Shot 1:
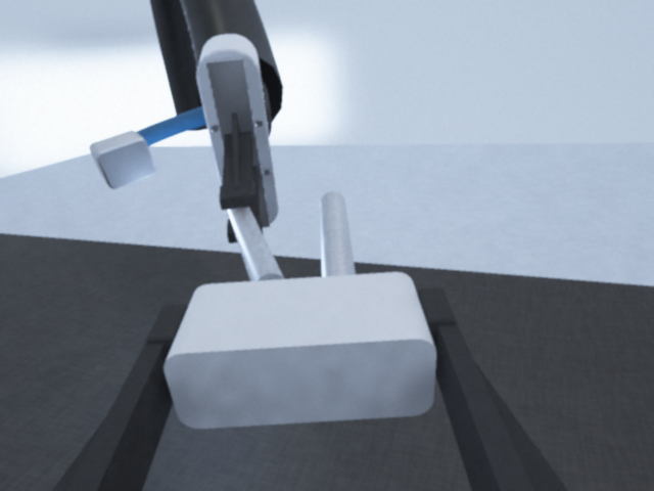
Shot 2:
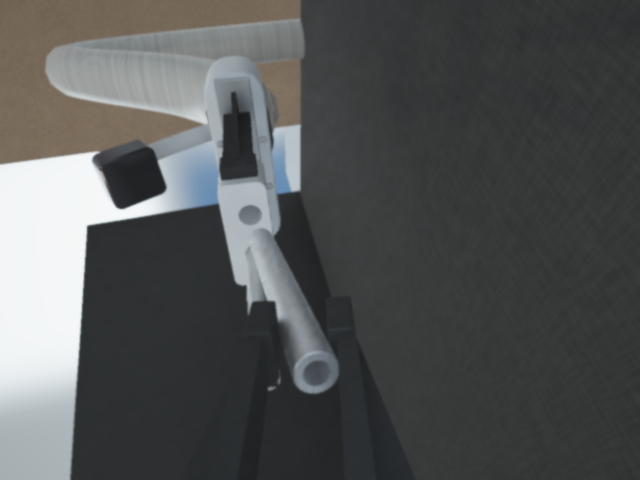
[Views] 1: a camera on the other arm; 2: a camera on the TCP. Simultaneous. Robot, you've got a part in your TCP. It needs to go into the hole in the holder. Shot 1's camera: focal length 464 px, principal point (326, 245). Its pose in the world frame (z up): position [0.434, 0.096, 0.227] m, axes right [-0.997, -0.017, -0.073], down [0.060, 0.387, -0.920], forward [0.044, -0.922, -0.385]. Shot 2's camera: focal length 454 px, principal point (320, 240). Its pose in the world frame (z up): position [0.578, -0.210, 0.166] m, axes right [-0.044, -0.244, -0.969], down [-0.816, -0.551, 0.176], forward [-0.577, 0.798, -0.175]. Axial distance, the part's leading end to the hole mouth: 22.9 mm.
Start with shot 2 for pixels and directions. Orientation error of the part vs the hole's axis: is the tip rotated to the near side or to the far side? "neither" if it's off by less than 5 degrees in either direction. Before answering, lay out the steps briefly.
Tip at (260, 239)
50 mm back along its center line: (277, 279)
If it were straight, that would be at (267, 314)
The difference has a component of 30.0 px to the near side
At about 2.17 px/mm, that's 30.0 / 2.17 = 13.8 mm
Its rear end leans asin(13.8 / 50) = 16° that way, so its tip points to the far side
So: Far side

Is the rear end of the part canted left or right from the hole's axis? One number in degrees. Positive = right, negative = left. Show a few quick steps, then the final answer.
Tip at (260, 239)
50 mm back along its center line: (277, 279)
If it were straight, that would be at (267, 314)
The difference has a component of 12.2 px right
At about 2.83 px/mm, that's 12.2 / 2.83 = 4.3 mm
Its rear end leans asin(4.3 / 50) = 5° that way, so its tip points left
So: 5

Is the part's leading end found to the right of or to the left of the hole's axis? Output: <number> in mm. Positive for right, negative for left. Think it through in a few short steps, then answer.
Tip at (260, 239), hole at (250, 215)
Gap along the axis ≈ 22.9 mm
Pushed straight in, it lands at (258, 214)
Its miss has a component of 8.2 px right
Scale that way ≈ 2.05 px/mm
Offset = 8.2 / 2.05 = 4.0 mm
So: 4.0
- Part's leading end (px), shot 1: (270, 288)
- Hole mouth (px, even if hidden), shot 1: (260, 321)
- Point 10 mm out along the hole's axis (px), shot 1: (264, 300)
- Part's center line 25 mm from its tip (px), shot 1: (259, 261)
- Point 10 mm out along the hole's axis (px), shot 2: (250, 225)
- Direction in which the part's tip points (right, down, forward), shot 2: [-0.24, -0.28, 0.93]
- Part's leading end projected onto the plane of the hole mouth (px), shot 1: (263, 332)
